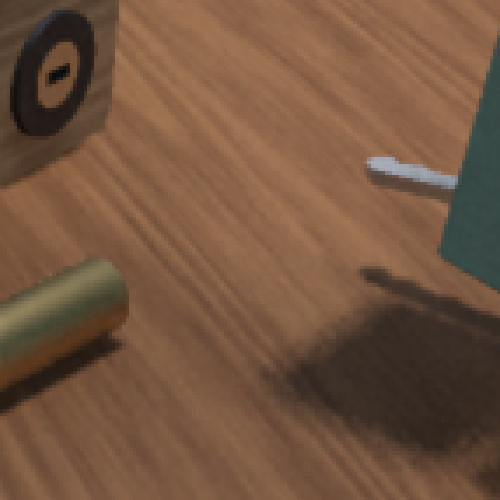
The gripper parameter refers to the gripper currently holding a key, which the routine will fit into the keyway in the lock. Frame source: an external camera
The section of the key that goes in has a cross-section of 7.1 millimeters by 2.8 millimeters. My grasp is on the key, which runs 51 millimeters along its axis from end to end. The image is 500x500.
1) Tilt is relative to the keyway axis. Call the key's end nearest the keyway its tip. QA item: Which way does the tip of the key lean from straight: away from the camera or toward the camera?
The tip leans 8° away from the camera.

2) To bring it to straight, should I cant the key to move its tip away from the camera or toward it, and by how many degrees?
Tip toward the camera, 8°

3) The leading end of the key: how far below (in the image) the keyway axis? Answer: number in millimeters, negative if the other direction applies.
0

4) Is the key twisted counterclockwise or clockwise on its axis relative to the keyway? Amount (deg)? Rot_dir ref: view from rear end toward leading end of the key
Can't tell exactly from this view: probably between 20° clockwise and 21° counterclockwise. I'd look again from closer, or from another side.

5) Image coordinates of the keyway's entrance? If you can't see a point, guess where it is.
(58, 75)

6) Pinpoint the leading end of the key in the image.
(369, 167)

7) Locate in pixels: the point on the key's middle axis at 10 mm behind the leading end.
(416, 178)

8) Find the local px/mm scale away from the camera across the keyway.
2.7

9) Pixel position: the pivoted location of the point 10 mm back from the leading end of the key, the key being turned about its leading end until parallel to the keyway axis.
(418, 182)

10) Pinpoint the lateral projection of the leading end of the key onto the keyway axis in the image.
(367, 169)

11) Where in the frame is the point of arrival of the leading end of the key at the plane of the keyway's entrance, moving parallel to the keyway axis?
(60, 73)
